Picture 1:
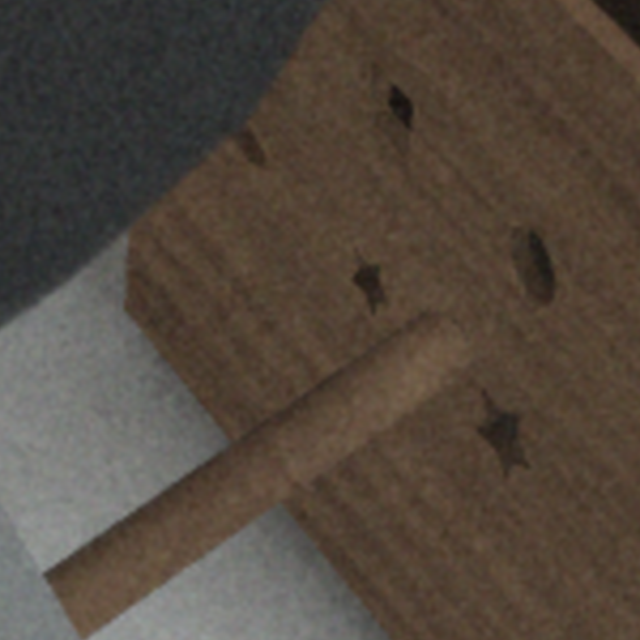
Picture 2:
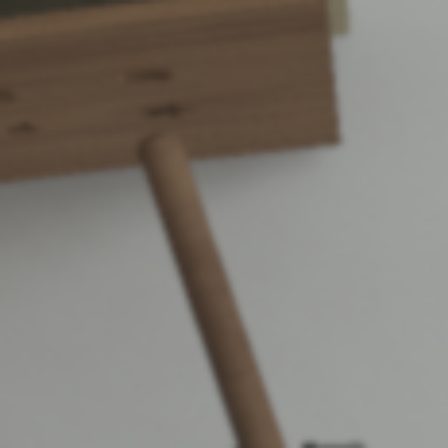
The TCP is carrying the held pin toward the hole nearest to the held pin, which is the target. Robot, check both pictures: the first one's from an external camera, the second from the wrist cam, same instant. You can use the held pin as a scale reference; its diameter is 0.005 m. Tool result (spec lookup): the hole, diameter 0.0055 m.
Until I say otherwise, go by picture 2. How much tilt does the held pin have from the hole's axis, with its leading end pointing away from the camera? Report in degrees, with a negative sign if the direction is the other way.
2.2
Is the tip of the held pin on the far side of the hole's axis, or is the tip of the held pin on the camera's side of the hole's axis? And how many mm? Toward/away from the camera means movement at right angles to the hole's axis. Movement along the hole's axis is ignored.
Far side, 4.1 mm
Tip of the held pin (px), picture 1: [451, 336]
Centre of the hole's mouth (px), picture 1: [529, 264]
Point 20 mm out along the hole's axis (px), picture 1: [276, 368]
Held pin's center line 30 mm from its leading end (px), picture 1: [130, 560]
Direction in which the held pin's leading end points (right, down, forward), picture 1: [0.72, -0.51, 0.47]
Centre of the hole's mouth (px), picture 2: [146, 77]
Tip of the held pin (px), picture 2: [155, 137]
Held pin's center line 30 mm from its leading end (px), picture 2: [243, 394]
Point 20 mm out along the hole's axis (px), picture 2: [162, 259]
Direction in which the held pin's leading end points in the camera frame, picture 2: [-0.32, -0.95, 0.02]
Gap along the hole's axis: 5.8 mm
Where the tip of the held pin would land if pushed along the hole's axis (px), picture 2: [151, 86]
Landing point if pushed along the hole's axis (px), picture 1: [522, 307]
